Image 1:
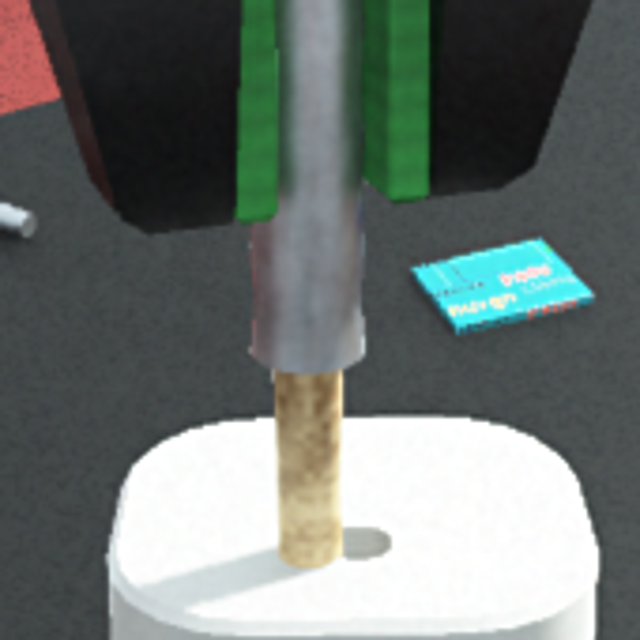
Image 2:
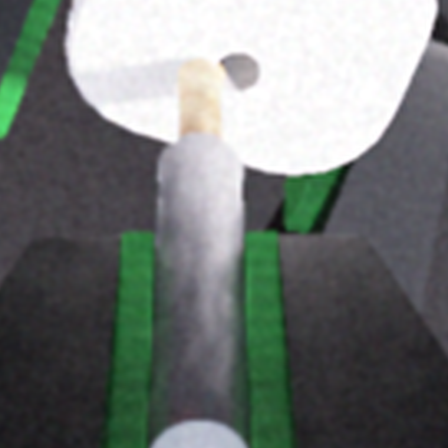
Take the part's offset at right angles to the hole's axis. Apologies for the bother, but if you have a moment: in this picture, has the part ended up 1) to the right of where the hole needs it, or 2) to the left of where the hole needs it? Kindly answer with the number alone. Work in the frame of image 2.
2

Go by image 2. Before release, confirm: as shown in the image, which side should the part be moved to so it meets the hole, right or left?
Right
